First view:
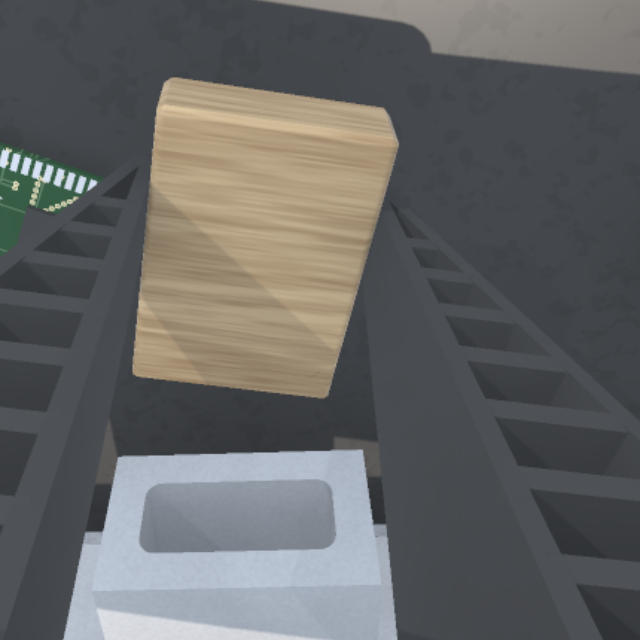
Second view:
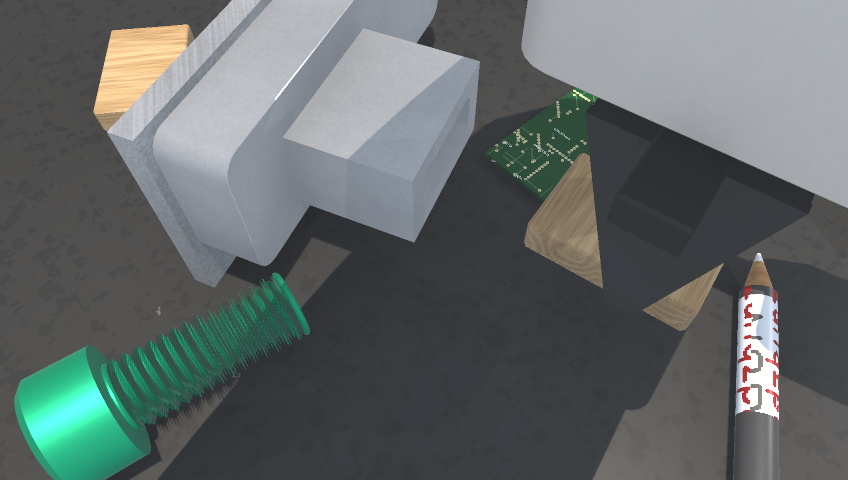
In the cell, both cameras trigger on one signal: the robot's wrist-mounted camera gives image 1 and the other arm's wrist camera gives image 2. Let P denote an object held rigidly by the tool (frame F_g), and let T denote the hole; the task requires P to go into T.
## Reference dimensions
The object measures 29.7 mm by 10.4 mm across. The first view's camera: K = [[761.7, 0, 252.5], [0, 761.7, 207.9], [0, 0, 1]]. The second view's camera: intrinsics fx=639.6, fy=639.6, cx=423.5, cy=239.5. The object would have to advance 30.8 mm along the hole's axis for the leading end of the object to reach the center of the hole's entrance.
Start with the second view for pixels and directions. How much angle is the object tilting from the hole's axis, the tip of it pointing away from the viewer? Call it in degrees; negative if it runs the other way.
8
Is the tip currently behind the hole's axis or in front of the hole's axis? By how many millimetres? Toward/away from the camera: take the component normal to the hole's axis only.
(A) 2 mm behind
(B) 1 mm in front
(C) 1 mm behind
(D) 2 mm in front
A
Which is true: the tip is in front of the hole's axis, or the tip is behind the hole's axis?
behind
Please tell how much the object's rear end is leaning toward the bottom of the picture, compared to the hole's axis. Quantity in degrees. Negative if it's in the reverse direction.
9
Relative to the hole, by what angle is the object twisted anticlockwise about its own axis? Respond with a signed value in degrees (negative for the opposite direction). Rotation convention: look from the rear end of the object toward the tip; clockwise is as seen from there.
0
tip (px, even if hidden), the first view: (231, 367)
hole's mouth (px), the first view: (237, 514)
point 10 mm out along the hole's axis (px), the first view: (233, 476)
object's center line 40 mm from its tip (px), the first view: (273, 139)
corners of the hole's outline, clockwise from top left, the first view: (147, 483), (331, 478), (337, 548), (136, 553)
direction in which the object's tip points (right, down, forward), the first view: [-0.15, 0.84, 0.52]
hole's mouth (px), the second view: (447, 151)
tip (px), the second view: (552, 197)
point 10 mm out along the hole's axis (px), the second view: (481, 162)
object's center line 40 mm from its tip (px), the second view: (694, 270)
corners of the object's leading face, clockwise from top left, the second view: (579, 154), (573, 174), (524, 241), (528, 223)
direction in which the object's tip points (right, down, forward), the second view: [-0.82, -0.48, 0.32]
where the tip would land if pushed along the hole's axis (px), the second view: (445, 162)
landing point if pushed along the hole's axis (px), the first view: (243, 496)
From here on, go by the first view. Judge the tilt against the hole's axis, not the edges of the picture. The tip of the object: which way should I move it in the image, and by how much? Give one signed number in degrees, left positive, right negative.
-12°
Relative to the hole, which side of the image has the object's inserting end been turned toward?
Left
